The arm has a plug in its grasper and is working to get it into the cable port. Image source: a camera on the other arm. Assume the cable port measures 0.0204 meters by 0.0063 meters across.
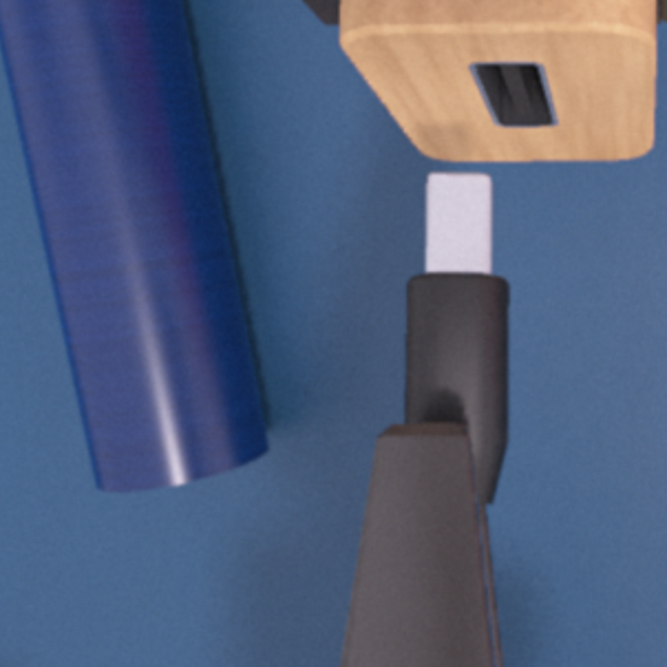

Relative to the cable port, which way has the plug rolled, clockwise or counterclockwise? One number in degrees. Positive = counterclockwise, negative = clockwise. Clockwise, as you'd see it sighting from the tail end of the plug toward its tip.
-7
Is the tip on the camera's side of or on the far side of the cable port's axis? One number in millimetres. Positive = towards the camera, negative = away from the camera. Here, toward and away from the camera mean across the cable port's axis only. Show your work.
Tip at (463, 197), cable port at (517, 97)
Gap along the axis ≈ 10.8 mm
Pushed straight in, it lands at (464, 97)
Its miss has a component of 2.5 px away from the camera
Scale that way ≈ 3.01 px/mm
Offset = 2.5 / 3.01 = 0.8 mm
Answer: -0.8
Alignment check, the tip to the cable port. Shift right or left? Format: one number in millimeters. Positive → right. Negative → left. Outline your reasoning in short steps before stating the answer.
Tip at (463, 197), cable port at (517, 97)
Gap along the axis ≈ 10.8 mm
Pushed straight in, it lands at (464, 97)
Its miss has a component of 53.0 px left
Scale that way ≈ 9.47 px/mm
Offset = 53.0 / 9.47 = 5.6 mm
Answer: 5.6
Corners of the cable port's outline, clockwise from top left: (472, 63), (537, 63), (554, 125), (500, 125)
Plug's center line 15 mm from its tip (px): (461, 338)
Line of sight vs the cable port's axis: 72°
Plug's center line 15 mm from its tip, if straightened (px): (461, 338)
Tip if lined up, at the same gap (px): (516, 196)
